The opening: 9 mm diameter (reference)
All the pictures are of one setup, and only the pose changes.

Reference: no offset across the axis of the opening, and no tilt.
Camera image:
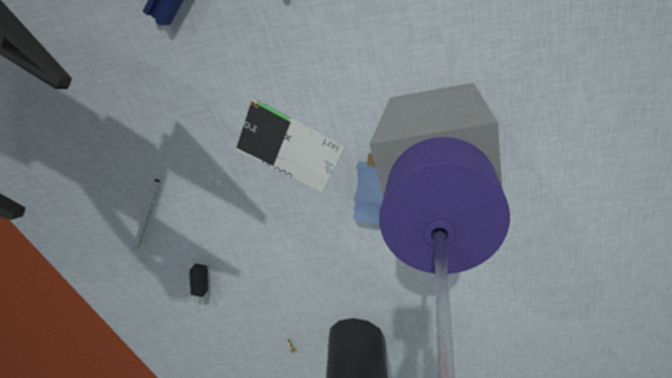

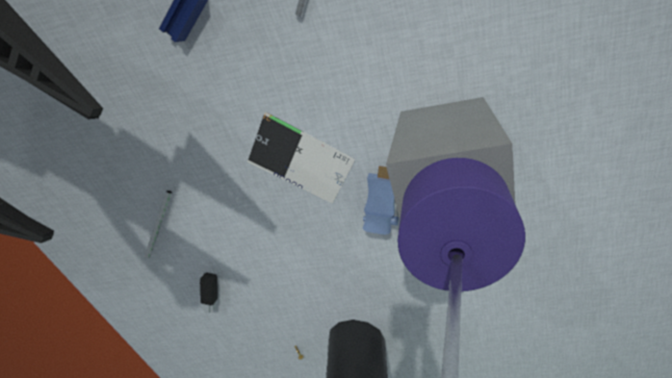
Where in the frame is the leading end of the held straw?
(457, 259)
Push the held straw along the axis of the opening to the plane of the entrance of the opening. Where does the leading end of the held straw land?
(457, 258)
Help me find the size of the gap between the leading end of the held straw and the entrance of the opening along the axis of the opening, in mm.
1
